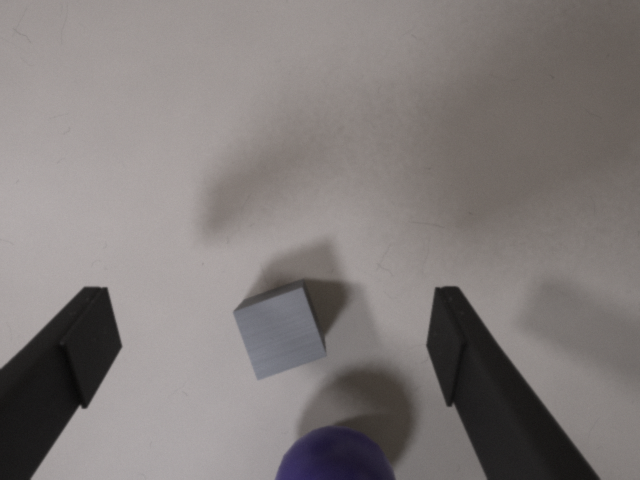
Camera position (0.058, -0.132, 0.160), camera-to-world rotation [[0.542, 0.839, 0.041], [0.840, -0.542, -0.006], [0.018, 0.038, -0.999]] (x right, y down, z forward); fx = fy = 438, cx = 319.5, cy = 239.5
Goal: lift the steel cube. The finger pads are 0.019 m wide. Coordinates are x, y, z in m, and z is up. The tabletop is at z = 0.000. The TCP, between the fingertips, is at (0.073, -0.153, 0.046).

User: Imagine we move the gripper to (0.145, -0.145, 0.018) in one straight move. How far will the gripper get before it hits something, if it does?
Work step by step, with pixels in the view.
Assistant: Path of the gripper's tip: (273, 317) to (422, 466)
Height above the table: 0.046 m to 0.018 m
After 0.067 m, a finger hits the ball at (276, 477).
Answer: About 0.067 m

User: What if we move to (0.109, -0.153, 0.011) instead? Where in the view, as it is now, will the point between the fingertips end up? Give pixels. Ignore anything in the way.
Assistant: (341, 384)

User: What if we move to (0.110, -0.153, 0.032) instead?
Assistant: (347, 413)
